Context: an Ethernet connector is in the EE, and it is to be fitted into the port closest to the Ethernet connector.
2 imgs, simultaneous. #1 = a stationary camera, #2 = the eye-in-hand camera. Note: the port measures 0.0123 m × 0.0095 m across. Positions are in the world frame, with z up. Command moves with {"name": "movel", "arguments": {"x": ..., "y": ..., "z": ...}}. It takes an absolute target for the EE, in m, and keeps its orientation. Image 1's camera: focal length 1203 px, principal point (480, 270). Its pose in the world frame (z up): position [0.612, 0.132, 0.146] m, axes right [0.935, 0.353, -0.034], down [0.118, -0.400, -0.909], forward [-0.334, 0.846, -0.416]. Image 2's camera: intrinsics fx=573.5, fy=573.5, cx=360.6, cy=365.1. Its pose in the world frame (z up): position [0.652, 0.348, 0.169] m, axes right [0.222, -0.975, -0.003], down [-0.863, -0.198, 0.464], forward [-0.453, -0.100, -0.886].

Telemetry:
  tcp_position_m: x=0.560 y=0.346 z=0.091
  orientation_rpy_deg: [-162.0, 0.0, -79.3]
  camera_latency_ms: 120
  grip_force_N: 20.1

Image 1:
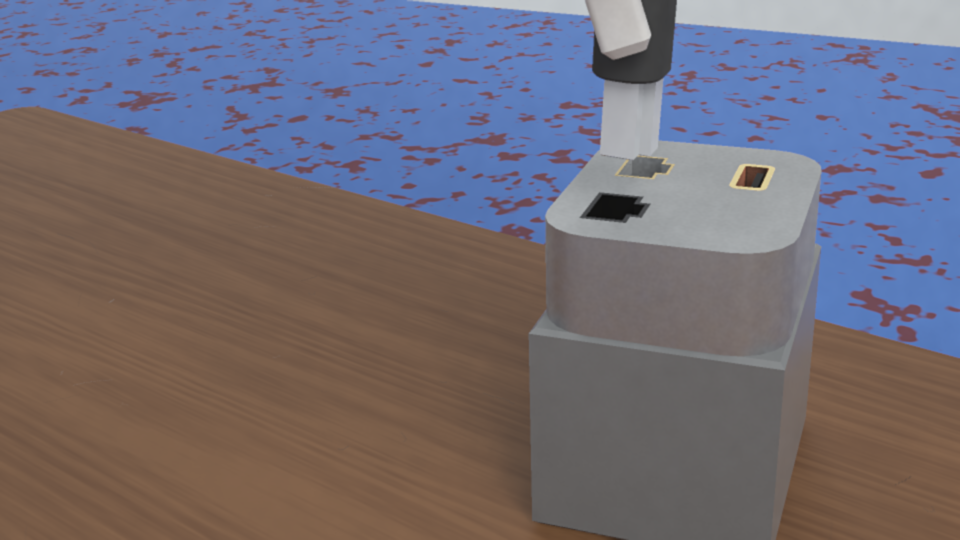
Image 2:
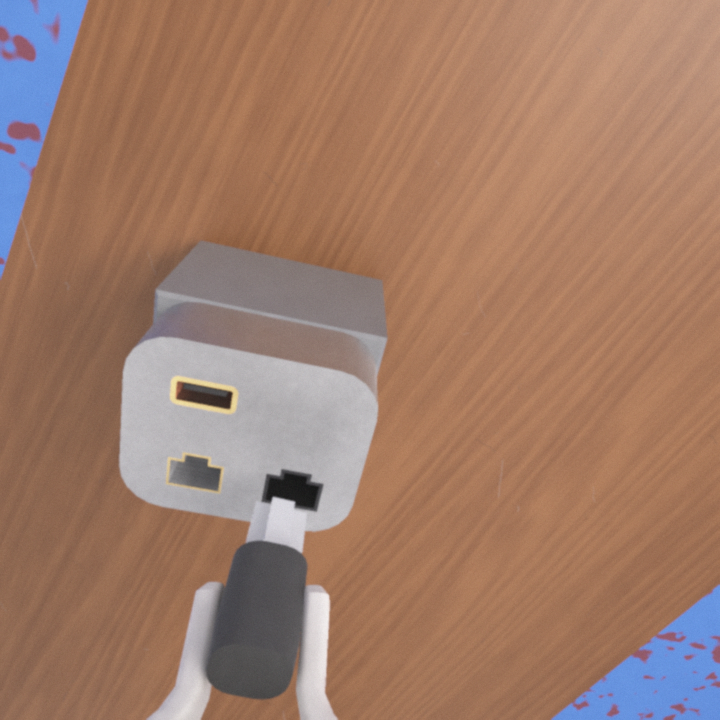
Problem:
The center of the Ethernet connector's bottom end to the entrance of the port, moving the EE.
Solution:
{"name": "movel", "arguments": {"x": 0.558, "y": 0.344, "z": 0.080}}
